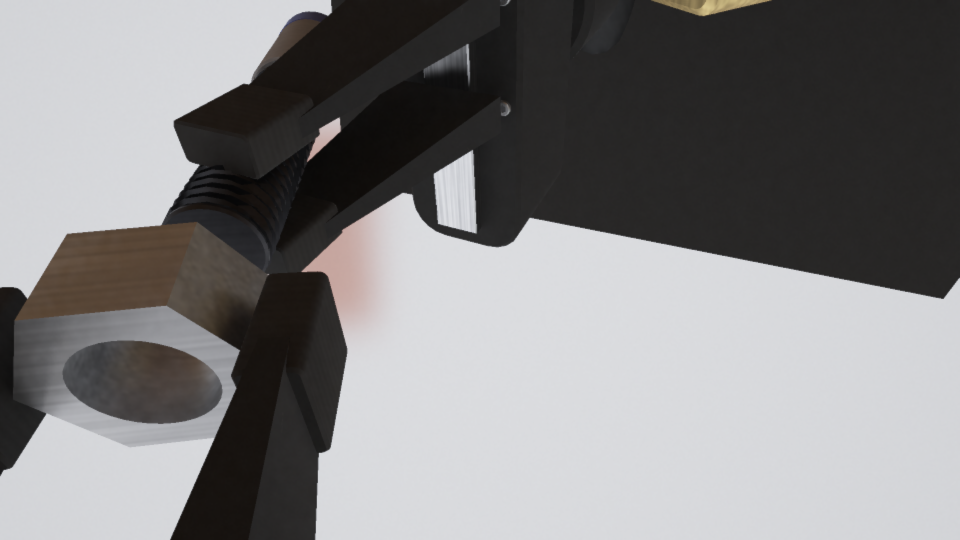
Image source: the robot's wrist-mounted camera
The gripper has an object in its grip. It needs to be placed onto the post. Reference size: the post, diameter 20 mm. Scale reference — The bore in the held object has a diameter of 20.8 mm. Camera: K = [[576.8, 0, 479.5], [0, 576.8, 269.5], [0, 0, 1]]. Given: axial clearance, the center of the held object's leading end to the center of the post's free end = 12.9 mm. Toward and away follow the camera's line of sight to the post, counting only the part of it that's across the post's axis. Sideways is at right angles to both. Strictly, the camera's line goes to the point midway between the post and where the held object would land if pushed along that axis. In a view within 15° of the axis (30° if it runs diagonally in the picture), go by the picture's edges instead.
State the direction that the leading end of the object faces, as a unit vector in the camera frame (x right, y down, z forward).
[-0.11, -0.70, 0.71]
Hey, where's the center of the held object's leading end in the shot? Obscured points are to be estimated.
(176, 299)
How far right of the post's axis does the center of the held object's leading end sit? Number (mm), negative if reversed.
-2
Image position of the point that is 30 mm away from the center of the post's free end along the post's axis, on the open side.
(149, 379)
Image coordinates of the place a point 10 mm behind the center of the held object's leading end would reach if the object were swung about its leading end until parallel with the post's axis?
(152, 344)
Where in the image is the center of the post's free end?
(214, 250)
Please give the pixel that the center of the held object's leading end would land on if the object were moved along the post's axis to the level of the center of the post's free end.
(201, 251)
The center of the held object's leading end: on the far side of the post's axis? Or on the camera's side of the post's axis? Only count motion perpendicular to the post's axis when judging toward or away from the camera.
Far side
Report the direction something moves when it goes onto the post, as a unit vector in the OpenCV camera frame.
[-0.04, -0.64, 0.76]
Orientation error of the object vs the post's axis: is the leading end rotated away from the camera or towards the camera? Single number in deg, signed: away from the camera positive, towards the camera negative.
-1
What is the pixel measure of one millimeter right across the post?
5.9
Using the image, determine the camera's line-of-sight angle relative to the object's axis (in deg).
50
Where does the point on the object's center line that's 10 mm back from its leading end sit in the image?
(159, 347)
